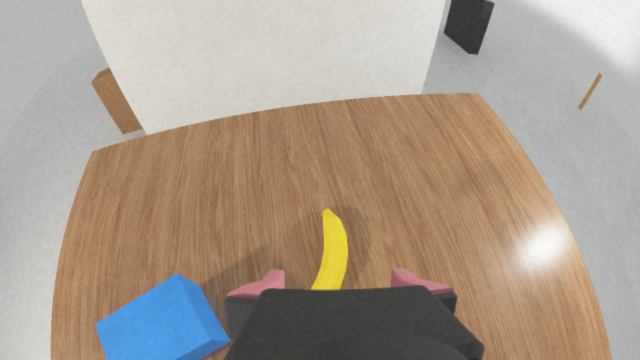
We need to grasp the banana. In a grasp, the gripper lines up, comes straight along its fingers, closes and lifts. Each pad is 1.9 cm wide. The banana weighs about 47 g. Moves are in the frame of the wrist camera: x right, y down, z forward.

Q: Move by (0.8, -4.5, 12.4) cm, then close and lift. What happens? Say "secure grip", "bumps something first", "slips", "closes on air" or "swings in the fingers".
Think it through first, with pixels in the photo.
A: Open fingertips: (307, 197) and (368, 197)
Their height above the table: 4.8 cm
Way in: clear.
Between the pads: nothing. They close 3.4 cm to the side of it.
Answer: closes on air

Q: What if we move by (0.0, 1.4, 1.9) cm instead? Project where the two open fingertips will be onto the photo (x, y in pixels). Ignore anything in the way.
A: (289, 292) and (382, 291)

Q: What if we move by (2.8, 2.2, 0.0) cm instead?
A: (330, 316) and (427, 309)

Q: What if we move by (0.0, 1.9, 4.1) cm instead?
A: (292, 286) and (375, 285)

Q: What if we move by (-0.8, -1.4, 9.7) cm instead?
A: (289, 231) and (357, 232)

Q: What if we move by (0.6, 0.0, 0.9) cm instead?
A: (296, 279) and (396, 277)

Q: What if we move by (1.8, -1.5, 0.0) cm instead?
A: (313, 262) and (419, 259)

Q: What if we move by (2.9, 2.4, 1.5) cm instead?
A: (330, 308) and (420, 302)
